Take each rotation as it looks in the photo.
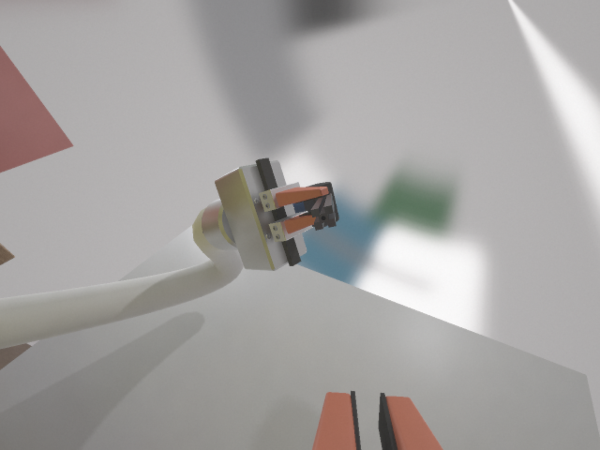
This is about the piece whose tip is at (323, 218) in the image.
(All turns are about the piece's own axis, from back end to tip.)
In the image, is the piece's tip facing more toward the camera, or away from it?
toward
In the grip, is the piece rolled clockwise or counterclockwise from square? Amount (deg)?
3 degrees clockwise
